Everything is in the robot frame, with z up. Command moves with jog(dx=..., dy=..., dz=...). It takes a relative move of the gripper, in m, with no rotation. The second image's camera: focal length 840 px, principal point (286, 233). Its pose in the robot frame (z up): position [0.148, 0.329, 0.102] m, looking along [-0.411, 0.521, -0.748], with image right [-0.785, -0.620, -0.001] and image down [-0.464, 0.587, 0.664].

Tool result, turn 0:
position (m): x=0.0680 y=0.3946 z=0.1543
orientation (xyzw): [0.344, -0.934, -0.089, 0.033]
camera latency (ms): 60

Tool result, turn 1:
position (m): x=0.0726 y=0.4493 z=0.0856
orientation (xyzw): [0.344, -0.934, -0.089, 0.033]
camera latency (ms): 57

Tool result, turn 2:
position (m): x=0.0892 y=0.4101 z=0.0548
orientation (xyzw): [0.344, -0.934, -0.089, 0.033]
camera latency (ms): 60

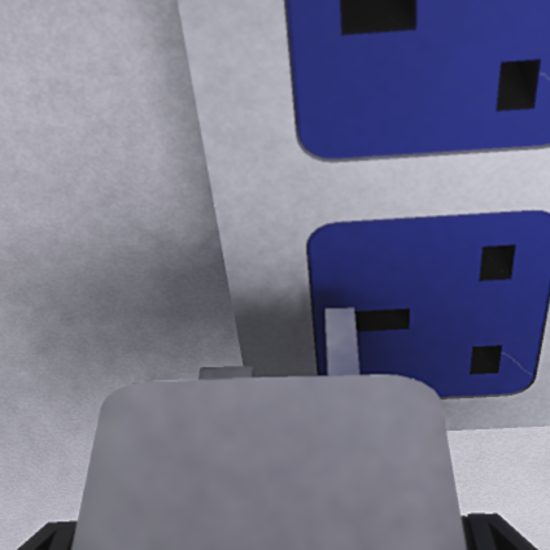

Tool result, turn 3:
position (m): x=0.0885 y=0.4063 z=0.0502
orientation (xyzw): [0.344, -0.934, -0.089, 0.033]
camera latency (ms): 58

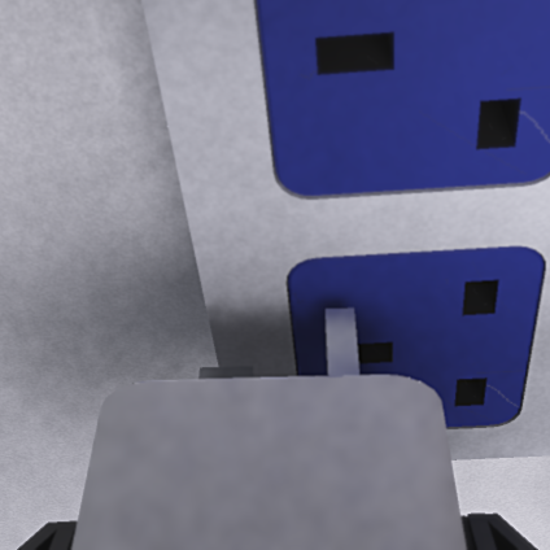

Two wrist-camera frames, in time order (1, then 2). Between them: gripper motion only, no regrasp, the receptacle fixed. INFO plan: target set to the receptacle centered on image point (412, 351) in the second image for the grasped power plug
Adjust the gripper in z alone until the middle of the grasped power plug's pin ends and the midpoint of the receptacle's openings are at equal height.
jog(dx=0.0000, dy=0.0000, dz=-0.0031)
